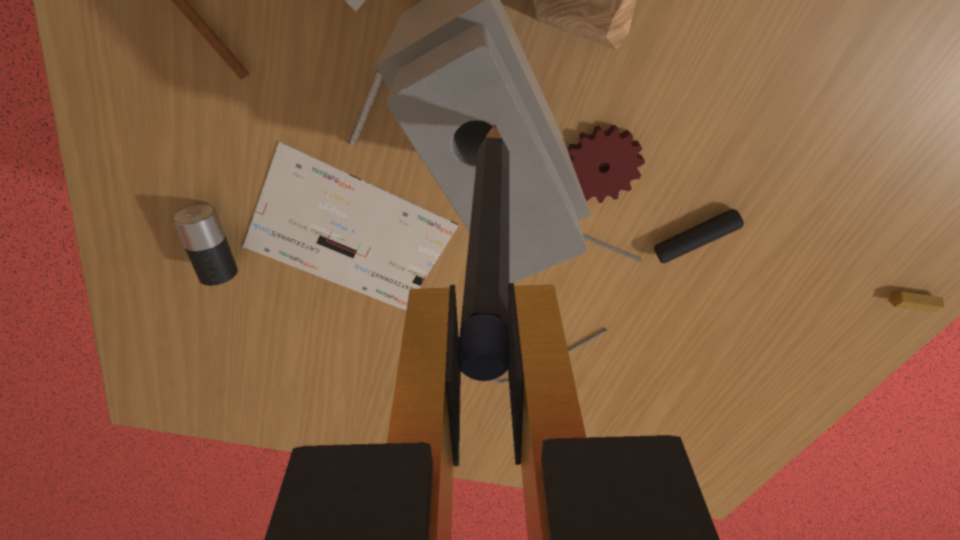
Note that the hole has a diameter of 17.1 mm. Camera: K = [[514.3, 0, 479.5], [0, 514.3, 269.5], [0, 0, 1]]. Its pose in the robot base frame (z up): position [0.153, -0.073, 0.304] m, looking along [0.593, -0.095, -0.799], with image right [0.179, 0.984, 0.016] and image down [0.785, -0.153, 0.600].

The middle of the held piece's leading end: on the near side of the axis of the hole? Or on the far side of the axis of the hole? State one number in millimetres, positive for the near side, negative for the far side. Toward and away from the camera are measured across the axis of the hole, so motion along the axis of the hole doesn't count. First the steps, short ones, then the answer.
Leading end at (494, 126), hole at (476, 144)
Gap along the axis ≈ 0.2 mm
Pushed straight in, it lands at (494, 125)
Its miss has a component of 17.1 px to the near side
Scale that way ≈ 2.75 px/mm
Offset = 17.1 / 2.75 = 6.2 mm
Answer: 6.2
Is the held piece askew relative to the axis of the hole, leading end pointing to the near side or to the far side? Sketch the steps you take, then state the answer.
If it were straight, the held piece would be seen about 21° from end-on
It's seen about 25° from end-on
Its back end leans 25 - 21 = 4° to the far side, so its leading end points to the near side
Answer: Near side
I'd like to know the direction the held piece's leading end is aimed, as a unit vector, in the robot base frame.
[-0.06, 0.07, -1.00]
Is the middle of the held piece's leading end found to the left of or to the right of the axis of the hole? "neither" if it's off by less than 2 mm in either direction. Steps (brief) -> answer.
Leading end at (494, 126), hole at (476, 144)
Gap along the axis ≈ 0.2 mm
Pushed straight in, it lands at (494, 125)
Its miss has a component of 19.5 px right
Scale that way ≈ 2.87 px/mm
Offset = 19.5 / 2.87 = 6.8 mm
Answer: Right
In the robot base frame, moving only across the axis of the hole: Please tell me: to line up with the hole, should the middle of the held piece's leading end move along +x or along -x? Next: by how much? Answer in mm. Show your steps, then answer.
Move right ≈ -6.8 mm, along [0.11, 0.99, 0.00]
Move to the far side ≈ 6.2 mm, along [0.99, -0.11, 0.00]
x: -6.8 × 0.11 + 6.2 × 0.99 = 5.4 mm
Answer: +x, 5.4 mm
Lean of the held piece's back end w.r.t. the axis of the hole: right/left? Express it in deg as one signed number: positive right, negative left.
-4
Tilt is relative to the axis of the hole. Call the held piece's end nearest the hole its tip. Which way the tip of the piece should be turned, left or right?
It should be turned to the left.
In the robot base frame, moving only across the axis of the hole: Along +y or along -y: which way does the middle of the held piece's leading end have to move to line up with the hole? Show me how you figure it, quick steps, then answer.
Move right ≈ -6.8 mm, along [0.11, 0.99, 0.00]
Move to the far side ≈ 6.2 mm, along [0.99, -0.11, 0.00]
y: -6.8 × 0.99 + 6.2 × -0.11 = -7.4 mm
Answer: -y
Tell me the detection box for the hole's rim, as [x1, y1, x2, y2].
[452, 120, 500, 166]
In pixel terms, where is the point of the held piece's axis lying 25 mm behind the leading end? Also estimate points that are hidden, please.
(492, 162)
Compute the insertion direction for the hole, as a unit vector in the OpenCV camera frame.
[-0.02, -0.60, 0.80]
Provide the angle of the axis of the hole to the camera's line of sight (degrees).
23 degrees
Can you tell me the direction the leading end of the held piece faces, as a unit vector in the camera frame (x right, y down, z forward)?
[0.04, -0.66, 0.75]
